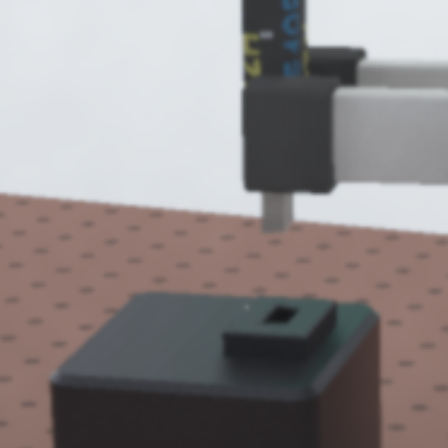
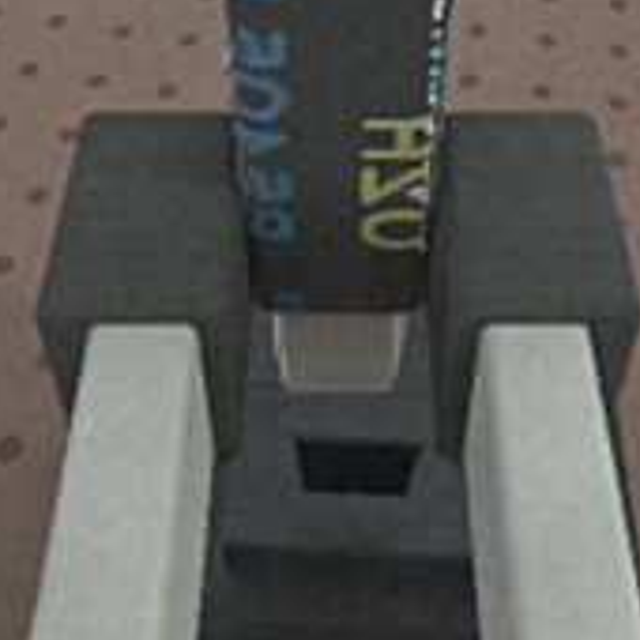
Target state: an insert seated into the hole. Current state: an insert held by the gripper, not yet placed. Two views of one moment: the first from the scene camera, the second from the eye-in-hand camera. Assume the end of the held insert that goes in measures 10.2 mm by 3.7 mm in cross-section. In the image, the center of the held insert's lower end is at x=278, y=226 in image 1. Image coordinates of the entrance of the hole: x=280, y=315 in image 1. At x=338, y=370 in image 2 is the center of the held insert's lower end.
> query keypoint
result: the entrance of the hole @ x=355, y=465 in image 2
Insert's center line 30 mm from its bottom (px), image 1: x=275, y=51
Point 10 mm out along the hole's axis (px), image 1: x=279, y=259
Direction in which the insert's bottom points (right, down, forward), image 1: [0.04, 0.94, 0.35]
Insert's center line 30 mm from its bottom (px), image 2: x=338, y=108
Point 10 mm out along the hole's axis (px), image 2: x=356, y=406
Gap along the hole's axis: 16.3 mm
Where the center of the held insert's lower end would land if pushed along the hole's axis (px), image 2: x=338, y=470
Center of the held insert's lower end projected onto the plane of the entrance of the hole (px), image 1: x=280, y=317
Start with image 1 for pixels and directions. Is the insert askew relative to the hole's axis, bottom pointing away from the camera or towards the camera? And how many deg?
0°
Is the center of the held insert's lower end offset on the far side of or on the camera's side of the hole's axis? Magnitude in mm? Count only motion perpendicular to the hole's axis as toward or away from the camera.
Camera's side, 1.5 mm
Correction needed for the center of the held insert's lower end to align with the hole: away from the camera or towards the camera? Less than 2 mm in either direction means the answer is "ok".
ok
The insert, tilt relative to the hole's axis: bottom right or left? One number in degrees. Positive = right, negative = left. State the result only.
0
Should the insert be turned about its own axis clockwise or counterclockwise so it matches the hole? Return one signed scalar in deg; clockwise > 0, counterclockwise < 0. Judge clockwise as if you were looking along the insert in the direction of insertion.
+3
